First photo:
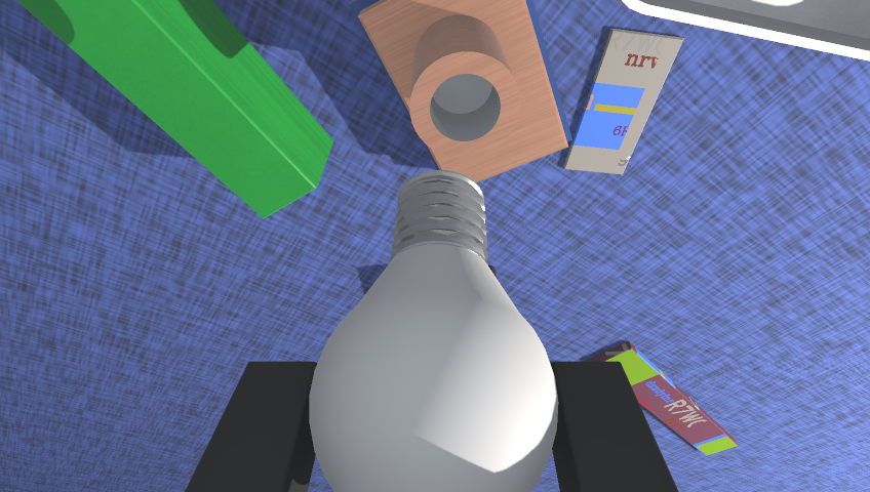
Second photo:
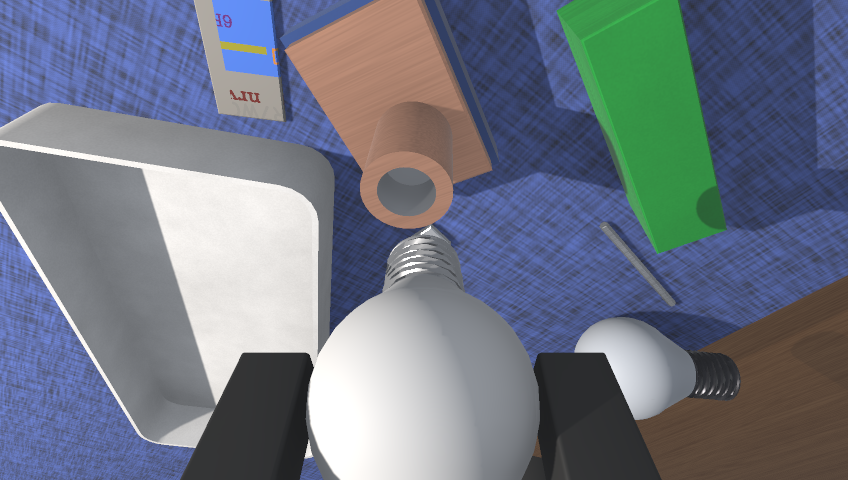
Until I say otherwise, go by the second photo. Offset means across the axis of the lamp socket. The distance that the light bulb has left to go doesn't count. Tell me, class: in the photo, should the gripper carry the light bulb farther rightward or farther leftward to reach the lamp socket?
It should carry it farther leftward.
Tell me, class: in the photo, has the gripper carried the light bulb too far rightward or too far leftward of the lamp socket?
It has carried it too far rightward.
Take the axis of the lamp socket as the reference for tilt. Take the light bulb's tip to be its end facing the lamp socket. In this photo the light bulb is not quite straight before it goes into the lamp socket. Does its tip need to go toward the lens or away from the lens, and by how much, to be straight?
Toward the lens, 13°
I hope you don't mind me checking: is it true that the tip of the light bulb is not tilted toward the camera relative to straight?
Yes
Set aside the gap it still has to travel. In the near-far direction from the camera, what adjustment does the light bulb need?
Move it farther from the camera.
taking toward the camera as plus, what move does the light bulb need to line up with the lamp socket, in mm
-4.1 mm
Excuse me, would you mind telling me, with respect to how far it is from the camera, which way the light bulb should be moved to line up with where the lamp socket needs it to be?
Farther from the camera
